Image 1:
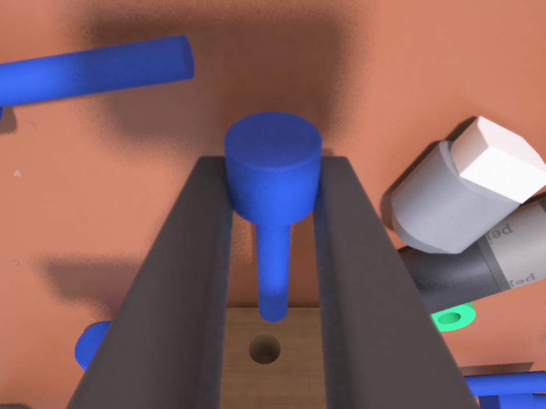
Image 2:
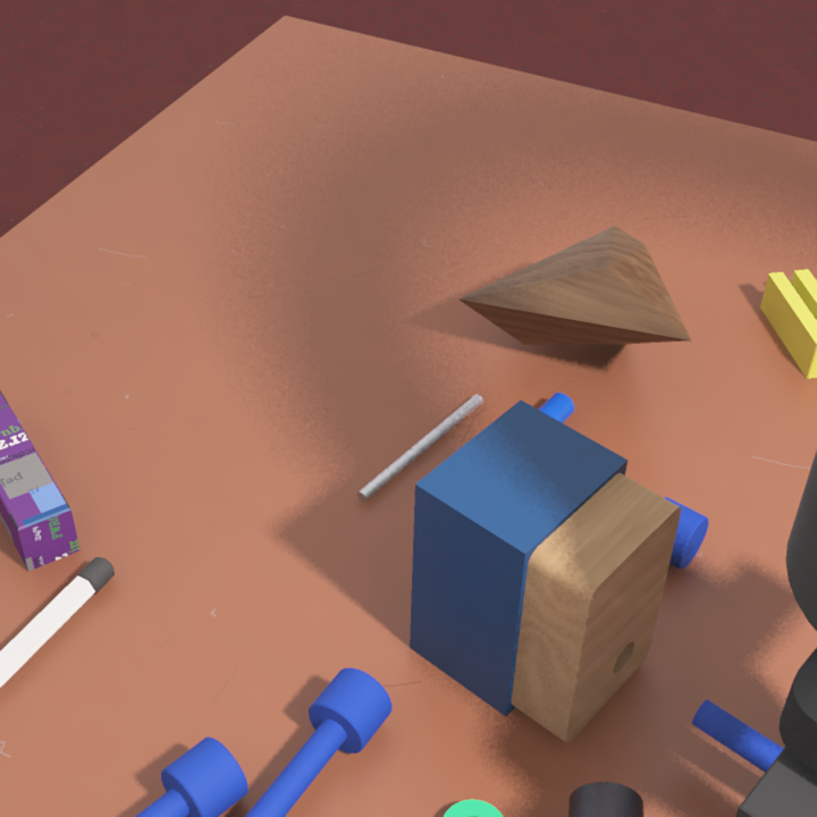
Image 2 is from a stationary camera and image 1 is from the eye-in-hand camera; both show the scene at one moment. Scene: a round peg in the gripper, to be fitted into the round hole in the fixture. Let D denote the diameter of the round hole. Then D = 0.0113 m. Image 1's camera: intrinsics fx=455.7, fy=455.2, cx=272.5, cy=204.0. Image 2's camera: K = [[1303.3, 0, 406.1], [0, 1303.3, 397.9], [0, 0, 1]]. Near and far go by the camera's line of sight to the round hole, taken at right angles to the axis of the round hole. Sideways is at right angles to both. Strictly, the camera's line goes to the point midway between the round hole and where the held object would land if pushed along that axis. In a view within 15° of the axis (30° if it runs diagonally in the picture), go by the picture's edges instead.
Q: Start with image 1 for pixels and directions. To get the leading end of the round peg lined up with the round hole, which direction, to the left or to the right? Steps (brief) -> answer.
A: Tip at (272, 309), round hole at (264, 348)
Gap along the axis ≈ 28.5 mm
Pushed straight in, it lands at (272, 354)
Its miss has a component of 8.3 px to the right
Scale that way ≈ 2.87 px/mm
Offset = 8.3 / 2.87 = 2.9 mm
So: Left
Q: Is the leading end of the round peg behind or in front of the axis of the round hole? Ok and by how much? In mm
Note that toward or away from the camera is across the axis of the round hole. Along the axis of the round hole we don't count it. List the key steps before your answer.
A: Image 1: tip at (272, 309), round hole at (264, 348)
Image 2: tip at (700, 712), round hole at (623, 657)
Let g be the gap along the axis, d the offset away from image 1's camera, and s the offset to the right in image 1
s ≈ 2.9 mm
In image 1 it looks 11.3 mm out along the axis: 0.46 g + 0.89 d - 0.02 s = 11.3
In image 2 it looks 26.6 mm out along the axis: 0.97 g + 0.21 d - 0.15 s = 26.6
Solving: g = 28.3 mm, d = -1.9 mm
So: In front, 1.9 mm
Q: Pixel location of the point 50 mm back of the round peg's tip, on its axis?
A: (272, 188)
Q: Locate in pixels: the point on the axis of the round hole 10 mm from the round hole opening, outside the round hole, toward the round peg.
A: (264, 334)
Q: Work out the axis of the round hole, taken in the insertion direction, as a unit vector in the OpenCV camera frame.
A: [0.00, 0.71, 0.70]
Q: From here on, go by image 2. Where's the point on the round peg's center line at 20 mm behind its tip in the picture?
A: (760, 751)
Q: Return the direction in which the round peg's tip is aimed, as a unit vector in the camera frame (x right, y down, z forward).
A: [-0.75, -0.45, 0.49]
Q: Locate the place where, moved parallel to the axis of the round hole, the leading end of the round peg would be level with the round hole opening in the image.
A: (619, 659)
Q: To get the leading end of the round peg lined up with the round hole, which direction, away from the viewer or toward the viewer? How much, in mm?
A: Away, 3.4 mm
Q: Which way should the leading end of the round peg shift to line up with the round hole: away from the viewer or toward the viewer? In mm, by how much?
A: Away, 3.4 mm
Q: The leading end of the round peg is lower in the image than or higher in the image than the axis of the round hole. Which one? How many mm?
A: Lower, 1.2 mm
